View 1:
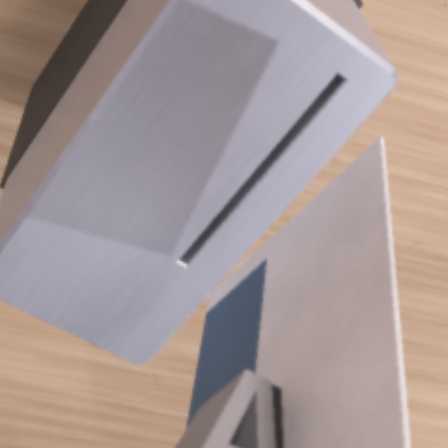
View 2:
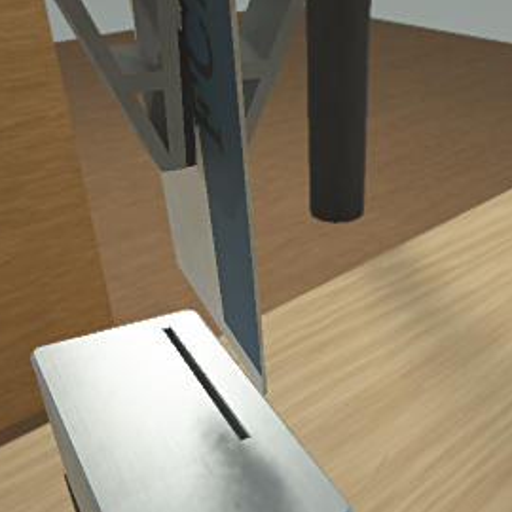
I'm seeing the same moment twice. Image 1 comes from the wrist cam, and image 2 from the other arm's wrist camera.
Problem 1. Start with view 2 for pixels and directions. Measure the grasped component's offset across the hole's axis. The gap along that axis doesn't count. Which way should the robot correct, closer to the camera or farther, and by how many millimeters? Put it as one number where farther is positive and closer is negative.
-2 mm
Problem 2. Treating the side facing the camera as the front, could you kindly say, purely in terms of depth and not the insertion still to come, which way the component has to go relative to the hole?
Toward the front
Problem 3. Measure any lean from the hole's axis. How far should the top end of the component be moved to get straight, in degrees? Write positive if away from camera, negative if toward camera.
+11°
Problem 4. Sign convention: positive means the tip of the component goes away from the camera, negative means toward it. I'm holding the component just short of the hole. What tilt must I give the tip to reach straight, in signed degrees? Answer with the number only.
-11
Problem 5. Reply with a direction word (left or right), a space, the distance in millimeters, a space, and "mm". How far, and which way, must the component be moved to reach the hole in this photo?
left 6 mm
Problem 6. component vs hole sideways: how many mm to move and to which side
6 mm, left
